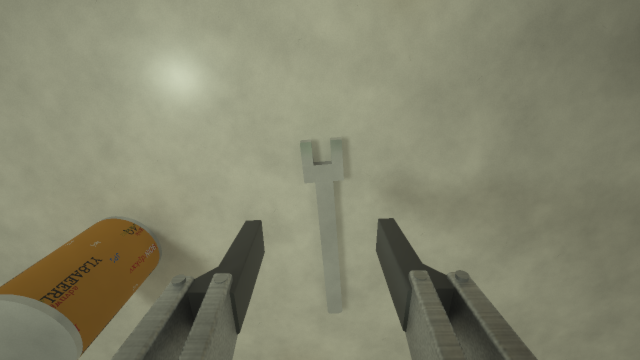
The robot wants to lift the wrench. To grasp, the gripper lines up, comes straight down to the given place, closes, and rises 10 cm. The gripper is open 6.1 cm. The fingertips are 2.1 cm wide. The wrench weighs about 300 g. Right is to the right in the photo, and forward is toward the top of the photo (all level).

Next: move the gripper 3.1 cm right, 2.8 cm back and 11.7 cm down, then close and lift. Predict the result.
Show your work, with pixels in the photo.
Open fingertips: (319, 194) and (381, 193)
Their height above the table: 0.3 cm
Way in: a finger hits the wrench at (319, 206).
Answer: A finger hits the wrench on the way in.

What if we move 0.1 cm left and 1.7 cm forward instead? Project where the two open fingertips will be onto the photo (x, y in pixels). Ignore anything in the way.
(259, 208) and (377, 206)

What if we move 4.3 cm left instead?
(183, 237) and (297, 235)

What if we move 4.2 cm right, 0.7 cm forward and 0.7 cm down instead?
(341, 218) and (451, 216)

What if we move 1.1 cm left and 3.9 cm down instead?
(257, 204) and (348, 203)
